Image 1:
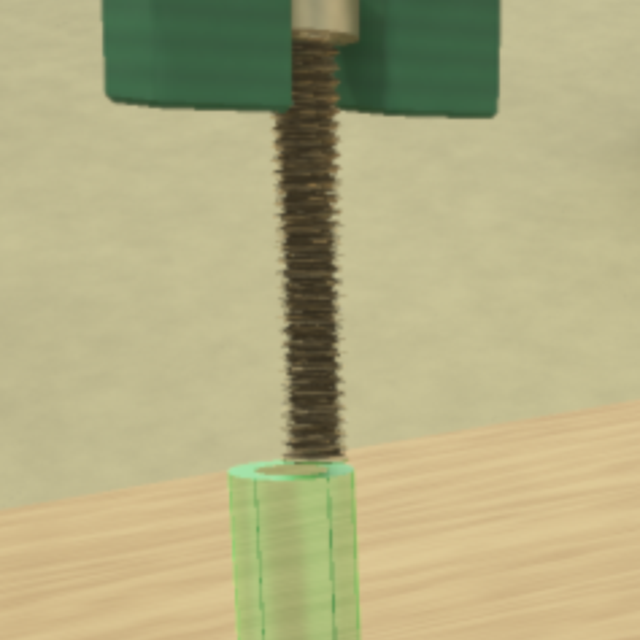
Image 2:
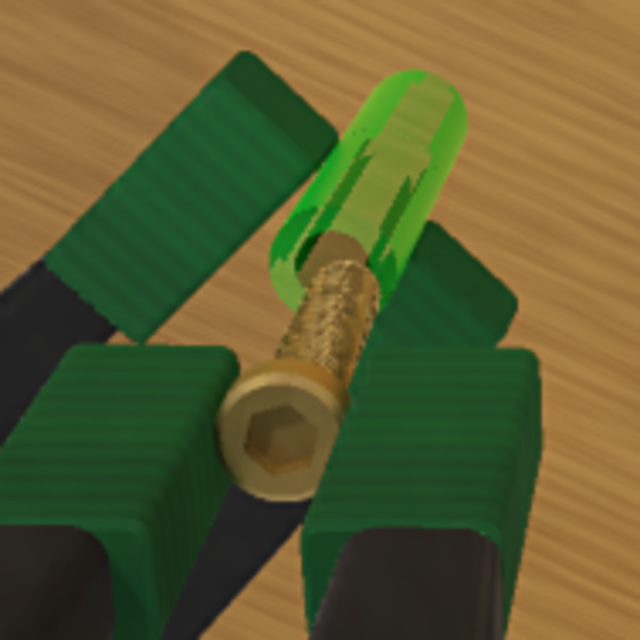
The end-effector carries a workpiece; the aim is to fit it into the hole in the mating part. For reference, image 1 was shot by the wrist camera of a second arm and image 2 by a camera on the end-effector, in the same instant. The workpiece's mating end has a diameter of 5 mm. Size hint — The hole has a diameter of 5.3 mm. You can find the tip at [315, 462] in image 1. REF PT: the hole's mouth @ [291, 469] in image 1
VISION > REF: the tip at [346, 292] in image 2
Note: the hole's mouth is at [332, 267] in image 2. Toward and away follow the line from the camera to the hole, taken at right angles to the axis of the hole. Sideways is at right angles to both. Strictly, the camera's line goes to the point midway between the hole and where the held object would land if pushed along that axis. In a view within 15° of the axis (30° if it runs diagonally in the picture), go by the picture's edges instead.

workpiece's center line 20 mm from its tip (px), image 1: [307, 176]
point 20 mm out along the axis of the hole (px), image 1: [278, 184]
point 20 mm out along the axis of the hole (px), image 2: [276, 365]
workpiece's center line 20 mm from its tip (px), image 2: [310, 374]
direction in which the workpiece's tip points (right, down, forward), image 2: [-0.07, -0.28, 0.96]
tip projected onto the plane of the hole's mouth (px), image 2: [347, 289]
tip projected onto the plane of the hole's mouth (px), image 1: [316, 471]
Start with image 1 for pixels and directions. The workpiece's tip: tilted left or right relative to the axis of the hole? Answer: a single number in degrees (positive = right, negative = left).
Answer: -1
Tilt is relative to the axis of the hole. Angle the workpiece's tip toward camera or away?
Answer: away
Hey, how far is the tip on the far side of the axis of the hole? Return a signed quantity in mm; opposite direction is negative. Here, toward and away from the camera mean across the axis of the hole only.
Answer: -0.8
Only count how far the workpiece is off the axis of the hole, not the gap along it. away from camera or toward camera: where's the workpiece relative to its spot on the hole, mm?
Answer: toward camera, 0.8 mm
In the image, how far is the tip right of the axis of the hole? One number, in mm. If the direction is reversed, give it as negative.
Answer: 1.7
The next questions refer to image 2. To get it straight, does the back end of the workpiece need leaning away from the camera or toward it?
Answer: Away from the camera
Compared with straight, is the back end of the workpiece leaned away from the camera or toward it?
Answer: Toward the camera
